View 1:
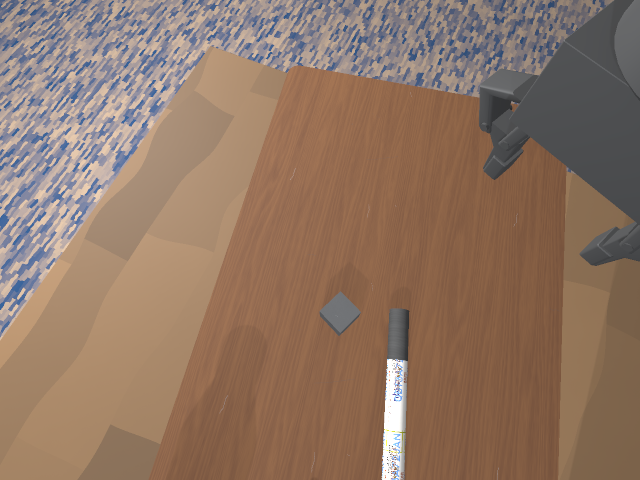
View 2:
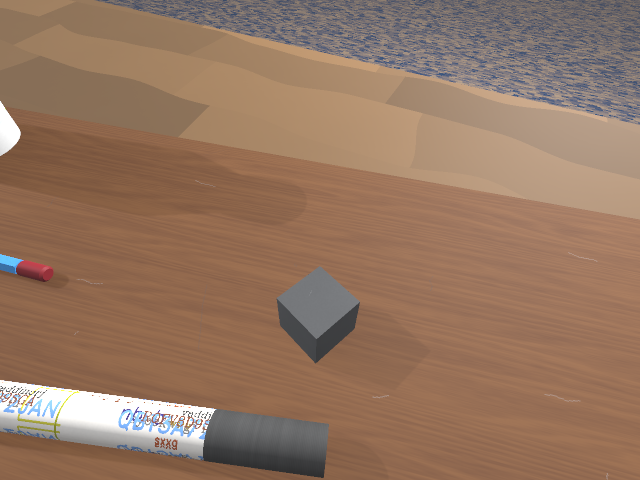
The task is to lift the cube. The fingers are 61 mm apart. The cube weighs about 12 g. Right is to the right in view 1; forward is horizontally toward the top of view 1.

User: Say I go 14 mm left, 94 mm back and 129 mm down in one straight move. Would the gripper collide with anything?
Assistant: Yes
